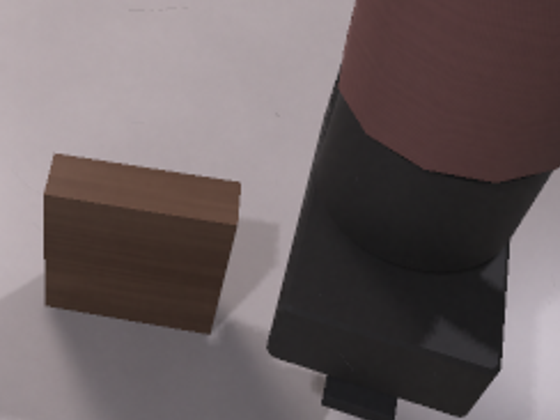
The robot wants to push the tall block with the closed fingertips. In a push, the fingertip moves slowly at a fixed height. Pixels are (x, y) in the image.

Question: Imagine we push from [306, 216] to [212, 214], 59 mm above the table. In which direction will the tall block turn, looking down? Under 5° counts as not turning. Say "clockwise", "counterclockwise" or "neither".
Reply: neither
